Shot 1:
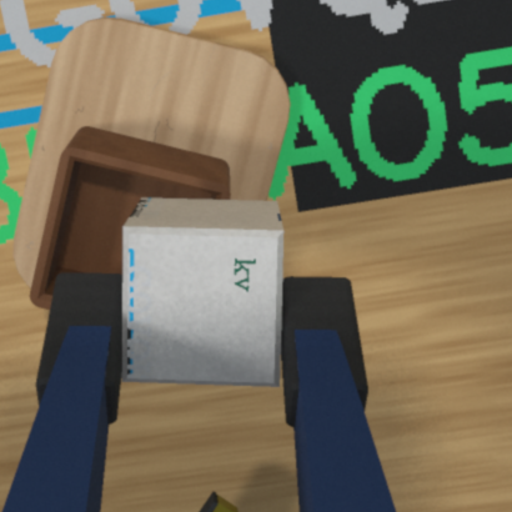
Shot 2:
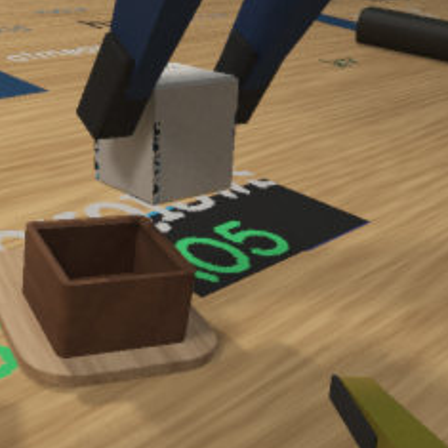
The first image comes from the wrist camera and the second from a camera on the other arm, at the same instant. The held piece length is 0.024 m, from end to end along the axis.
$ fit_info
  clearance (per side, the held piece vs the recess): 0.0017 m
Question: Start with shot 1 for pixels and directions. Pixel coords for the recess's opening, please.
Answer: (128, 246)
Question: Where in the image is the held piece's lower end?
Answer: (208, 264)
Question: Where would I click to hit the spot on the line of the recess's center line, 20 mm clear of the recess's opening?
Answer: (115, 293)
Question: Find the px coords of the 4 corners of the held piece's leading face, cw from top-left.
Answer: (147, 202), (271, 205), (268, 327), (145, 323)
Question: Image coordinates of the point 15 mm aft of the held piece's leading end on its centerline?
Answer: (204, 290)
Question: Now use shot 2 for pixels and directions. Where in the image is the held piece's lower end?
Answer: (162, 186)
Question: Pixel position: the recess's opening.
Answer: (108, 246)
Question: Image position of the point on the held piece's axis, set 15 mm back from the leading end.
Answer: (164, 115)
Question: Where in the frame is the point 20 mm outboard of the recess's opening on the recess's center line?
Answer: (118, 155)
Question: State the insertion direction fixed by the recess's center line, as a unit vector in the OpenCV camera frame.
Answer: [-0.11, 0.88, 0.47]
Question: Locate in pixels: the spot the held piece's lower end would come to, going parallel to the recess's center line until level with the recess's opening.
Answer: (155, 233)
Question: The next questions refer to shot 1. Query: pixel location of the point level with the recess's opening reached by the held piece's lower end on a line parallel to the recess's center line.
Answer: (209, 240)
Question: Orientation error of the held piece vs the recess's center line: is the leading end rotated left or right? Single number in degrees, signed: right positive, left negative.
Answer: 2
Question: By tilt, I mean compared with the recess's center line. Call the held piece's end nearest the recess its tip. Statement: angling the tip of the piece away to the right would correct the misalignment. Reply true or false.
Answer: false
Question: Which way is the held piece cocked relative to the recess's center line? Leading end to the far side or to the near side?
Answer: Far side
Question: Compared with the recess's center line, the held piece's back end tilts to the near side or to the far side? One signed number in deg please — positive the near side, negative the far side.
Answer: 7
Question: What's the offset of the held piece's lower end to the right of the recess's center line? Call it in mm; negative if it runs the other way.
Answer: 12.9
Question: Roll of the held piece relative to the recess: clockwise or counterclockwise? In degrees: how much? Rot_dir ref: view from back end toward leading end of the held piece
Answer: 13° counterclockwise
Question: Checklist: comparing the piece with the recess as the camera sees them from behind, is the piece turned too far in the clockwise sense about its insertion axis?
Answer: No
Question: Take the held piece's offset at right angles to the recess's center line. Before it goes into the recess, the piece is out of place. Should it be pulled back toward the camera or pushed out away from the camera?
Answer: Pushed out
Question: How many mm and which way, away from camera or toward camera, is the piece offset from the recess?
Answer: 3.2 mm toward the camera.
